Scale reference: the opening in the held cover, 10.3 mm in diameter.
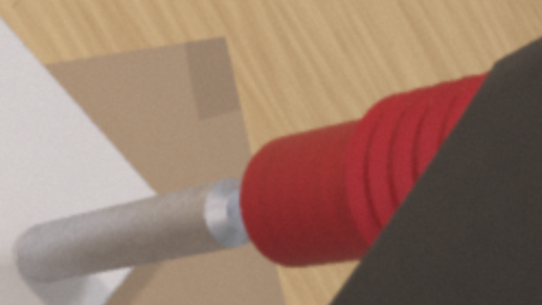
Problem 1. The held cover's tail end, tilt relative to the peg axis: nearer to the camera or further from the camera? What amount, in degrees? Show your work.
If it were straight, the held cover would be seen about 39° from end-on
It's seen about 37° from end-on
Its tail end leans 39 - 37 = 2° nearer to the camera, so its leading end points further from the camera
Answer: nearer, 2°
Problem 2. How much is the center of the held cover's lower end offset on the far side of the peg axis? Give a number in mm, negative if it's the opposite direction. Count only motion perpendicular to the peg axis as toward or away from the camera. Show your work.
Leading end at [293, 201], peg at [242, 210]
Gap along the axis ≈ 24.5 mm
Pushed straight on, it lands at [174, 226]
Its miss has a component of 70.0 px nearer to the camera
Scale that way ≈ 6.29 px/mm
Offset = 70.0 / 6.29 = 11.1 mm
Answer: -11.1
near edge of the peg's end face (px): [226, 213]
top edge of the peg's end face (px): [239, 190]
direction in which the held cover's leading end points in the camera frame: [-0.72, 0.23, 0.66]
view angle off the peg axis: 37°
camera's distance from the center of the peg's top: 18.9 cm
